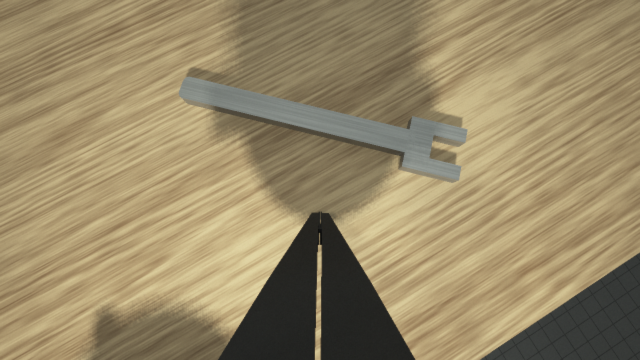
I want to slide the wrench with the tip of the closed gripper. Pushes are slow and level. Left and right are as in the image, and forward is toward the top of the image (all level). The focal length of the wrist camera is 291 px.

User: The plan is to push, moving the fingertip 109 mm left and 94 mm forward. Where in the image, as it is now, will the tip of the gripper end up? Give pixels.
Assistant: (152, 72)

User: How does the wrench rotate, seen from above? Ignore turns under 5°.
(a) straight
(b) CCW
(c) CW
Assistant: a
